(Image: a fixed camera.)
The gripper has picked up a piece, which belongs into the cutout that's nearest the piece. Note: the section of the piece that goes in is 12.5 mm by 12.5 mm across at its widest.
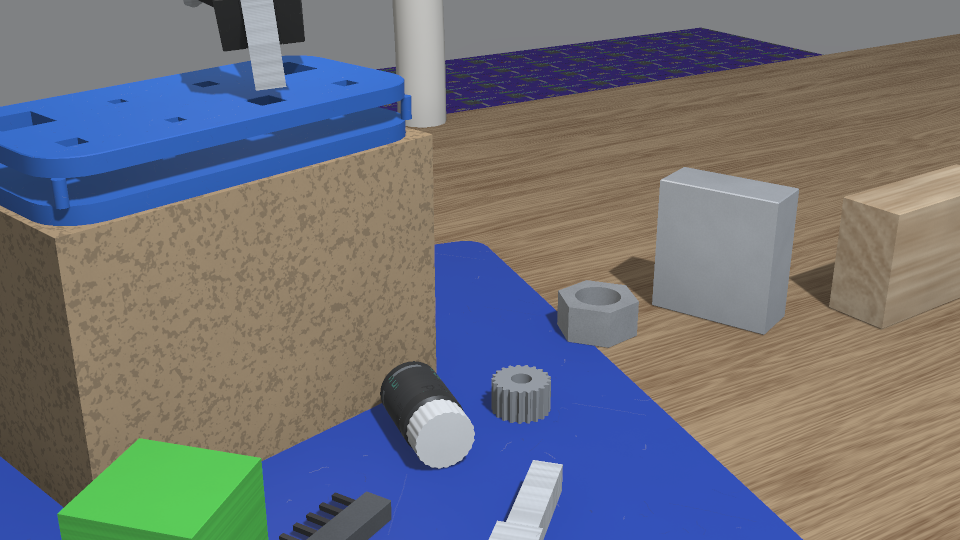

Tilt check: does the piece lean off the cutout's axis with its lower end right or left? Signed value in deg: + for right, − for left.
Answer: +4.8

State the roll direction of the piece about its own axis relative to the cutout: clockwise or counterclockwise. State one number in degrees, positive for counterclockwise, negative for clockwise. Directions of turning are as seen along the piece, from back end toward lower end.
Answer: -35.1
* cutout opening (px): (265, 100)
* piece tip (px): (270, 84)
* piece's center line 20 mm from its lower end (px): (262, 37)
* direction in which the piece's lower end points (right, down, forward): [0.07, 0.88, 0.47]

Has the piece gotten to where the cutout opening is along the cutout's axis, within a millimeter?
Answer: no
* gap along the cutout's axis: 6.2 mm
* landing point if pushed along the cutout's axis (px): (271, 98)
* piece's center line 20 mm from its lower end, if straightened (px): (266, 35)
